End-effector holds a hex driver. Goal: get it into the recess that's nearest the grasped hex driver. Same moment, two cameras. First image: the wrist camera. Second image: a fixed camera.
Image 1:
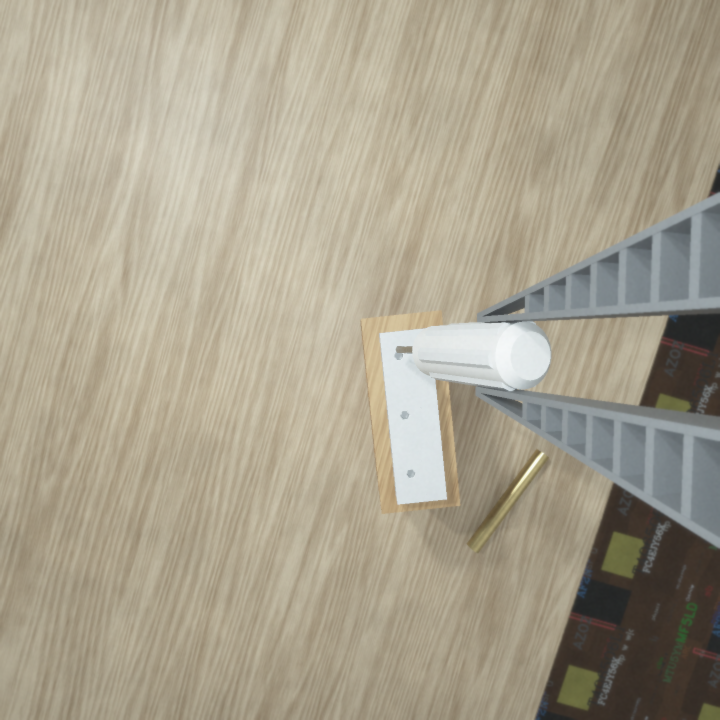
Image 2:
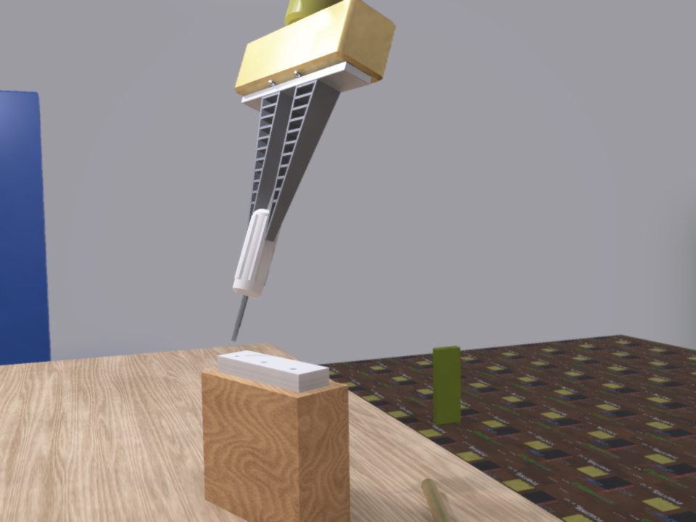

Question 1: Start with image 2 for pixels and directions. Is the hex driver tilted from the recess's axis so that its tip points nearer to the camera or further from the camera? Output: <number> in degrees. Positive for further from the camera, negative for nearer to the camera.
-11
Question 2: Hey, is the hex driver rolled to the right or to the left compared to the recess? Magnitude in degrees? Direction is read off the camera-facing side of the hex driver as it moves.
Can't tell exactly from this view: somewhere between 25 degrees left and 7 degrees right. A closer look or another angle would help.
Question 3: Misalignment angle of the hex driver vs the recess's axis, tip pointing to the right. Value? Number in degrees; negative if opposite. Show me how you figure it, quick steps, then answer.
Tip at [233, 341]
50 mm back along its center line: [252, 270]
If it were straight, that would be at [231, 268]
The difference has a component of 21.4 px to the right
At about 1.48 px/mm, that's 21.4 / 1.48 = 14.5 mm
Its rear end leans asin(14.5 / 50) = 17° that way, so its tip points to the left
So: -17
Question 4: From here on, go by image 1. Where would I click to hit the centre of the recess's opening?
[399, 356]
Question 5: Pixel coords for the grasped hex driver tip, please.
[398, 349]
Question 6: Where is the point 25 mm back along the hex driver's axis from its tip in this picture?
[423, 350]
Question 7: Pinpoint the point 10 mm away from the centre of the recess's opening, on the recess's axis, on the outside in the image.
[400, 357]
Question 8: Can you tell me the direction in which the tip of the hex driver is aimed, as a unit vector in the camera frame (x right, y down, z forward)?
[-0.34, -0.04, 0.94]
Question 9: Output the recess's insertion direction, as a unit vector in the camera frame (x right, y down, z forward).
[0.00, -0.06, 1.00]
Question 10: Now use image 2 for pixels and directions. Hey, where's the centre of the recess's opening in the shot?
[237, 356]
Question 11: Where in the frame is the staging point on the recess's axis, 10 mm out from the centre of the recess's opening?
[237, 341]
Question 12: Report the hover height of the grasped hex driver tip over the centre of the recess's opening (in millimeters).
9.8 mm
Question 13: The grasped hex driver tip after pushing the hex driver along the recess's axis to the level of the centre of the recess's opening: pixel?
[233, 355]
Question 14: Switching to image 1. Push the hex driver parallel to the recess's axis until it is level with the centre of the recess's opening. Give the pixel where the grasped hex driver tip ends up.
[396, 348]
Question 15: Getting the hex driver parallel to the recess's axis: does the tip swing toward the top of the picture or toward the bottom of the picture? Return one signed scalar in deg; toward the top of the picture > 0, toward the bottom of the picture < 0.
1
